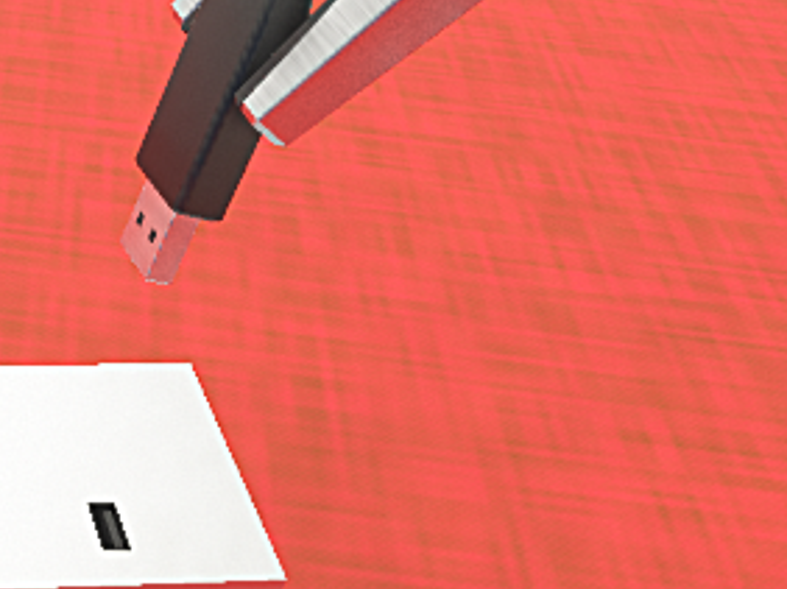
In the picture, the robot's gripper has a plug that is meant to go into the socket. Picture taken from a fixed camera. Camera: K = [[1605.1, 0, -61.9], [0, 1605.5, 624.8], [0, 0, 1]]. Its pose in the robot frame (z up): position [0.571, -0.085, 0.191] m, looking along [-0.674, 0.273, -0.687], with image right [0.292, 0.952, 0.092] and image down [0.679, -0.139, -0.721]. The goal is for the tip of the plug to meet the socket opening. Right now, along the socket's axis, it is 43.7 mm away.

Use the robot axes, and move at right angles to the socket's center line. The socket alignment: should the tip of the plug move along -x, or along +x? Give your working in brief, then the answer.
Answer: Move right ≈ 3.1 mm, along [0.48, 0.88, 0.00]
Move to the far side ≈ -9.4 mm, along [-0.88, 0.48, 0.00]
x: 3.1 × 0.48 + -9.4 × -0.88 = 9.8 mm
=> +x
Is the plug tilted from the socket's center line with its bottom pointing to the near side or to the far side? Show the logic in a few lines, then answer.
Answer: If it were straight, the plug would be seen about 60° from end-on
It's seen about 70° from end-on
Its upper end leans 70 - 60 = 10° to the far side, so its bottom points to the near side
=> near side
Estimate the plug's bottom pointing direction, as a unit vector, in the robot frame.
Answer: [0.04, -0.26, -0.97]
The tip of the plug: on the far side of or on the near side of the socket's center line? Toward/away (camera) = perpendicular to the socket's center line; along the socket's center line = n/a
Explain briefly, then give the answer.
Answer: Bottom at (144, 264), socket at (109, 526)
Gap along the axis ≈ 43.7 mm
Pushed straight in, it lands at (98, 488)
Its miss has a component of 34.8 px to the far side
Scale that way ≈ 3.71 px/mm
Offset = 34.8 / 3.71 = 9.4 mm
=> far side
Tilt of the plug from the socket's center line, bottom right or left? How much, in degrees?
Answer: 12° left
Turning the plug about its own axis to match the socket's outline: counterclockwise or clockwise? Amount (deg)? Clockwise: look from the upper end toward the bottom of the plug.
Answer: 5° clockwise
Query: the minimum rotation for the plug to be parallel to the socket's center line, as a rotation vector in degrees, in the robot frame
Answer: [15, 2, 0]
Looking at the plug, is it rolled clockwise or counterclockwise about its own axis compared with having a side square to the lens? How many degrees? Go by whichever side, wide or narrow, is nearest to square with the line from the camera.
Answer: 30° counterclockwise
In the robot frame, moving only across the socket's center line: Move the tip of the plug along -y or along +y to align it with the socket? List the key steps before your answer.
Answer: Move right ≈ 3.1 mm, along [0.48, 0.88, 0.00]
Move to the far side ≈ -9.4 mm, along [-0.88, 0.48, 0.00]
y: 3.1 × 0.88 + -9.4 × 0.48 = -1.8 mm
=> -y
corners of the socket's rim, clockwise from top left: (86, 502), (115, 502), (132, 550), (102, 551)
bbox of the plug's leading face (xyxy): [118, 242, 170, 286]
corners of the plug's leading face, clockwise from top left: (118, 242), (143, 247), (170, 286), (144, 280)
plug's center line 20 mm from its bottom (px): (199, 141)
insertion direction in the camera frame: [-0.09, 0.72, 0.69]
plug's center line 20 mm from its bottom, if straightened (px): (169, 141)
